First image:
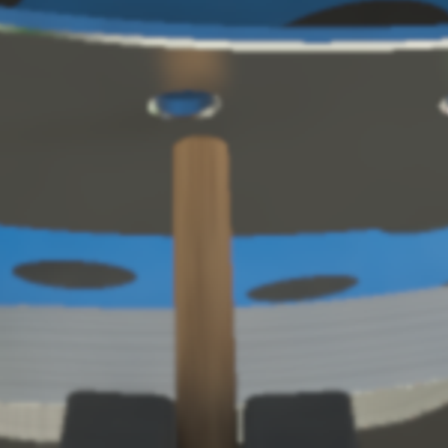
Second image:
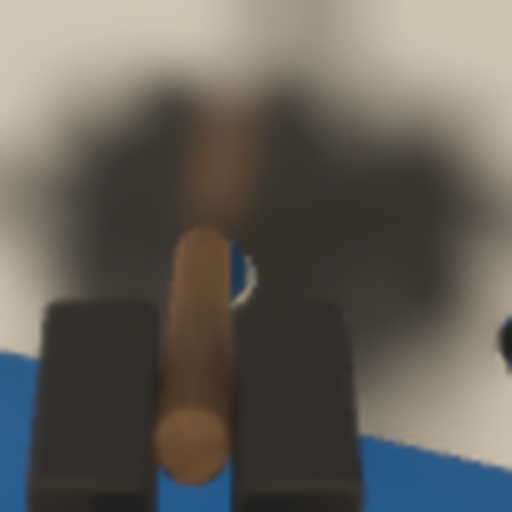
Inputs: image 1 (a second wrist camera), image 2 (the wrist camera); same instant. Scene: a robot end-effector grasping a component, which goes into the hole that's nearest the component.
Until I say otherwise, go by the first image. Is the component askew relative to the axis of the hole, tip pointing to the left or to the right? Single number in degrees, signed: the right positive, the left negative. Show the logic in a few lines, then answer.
Tip at [200, 143]
30 mm back along its center line: [207, 427]
If it were straight, that would be at [220, 425]
The difference has a component of 13.8 px to the left
At about 11.84 px/mm, that's 13.8 / 11.84 = 1.2 mm
Its back end leans asin(1.2 / 30) = 2° that way, so its tip points to the right
So: 2

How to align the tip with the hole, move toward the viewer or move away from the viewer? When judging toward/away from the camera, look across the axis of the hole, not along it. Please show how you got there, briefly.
The first image: tip at [200, 143], hole at [185, 105]
The second image: tip at [203, 253], hole at [218, 275]
Let g be the gap along the axis, d the offset away from the first image's camera, and s the offset to the right in the first image
s ≈ 1.3 mm
In the first image it looks 4.1 mm out along the axis: 0.9 g + 0.44 d = 4.1
In the second image it looks -1.8 mm out along the axis: 0.35 g - 0.93 d + 0.13 s = -1.8
Solving: g = 3.0 mm, d = 3.2 mm
So: Toward

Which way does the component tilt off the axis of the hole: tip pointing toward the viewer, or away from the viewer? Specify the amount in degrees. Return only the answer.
3° toward

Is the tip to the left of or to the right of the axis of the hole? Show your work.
Tip at [200, 143], hole at [185, 105]
Gap along the axis ≈ 3.0 mm
Pushed straight in, it lands at [198, 118]
Its miss has a component of 12.6 px to the right
Scale that way ≈ 9.97 px/mm
Offset = 12.6 / 9.97 = 1.3 mm
So: Right
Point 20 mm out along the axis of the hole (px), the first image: [196, 290]
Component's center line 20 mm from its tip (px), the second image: [199, 325]
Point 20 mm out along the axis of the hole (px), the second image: [207, 359]
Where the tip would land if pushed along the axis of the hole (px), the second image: [205, 243]
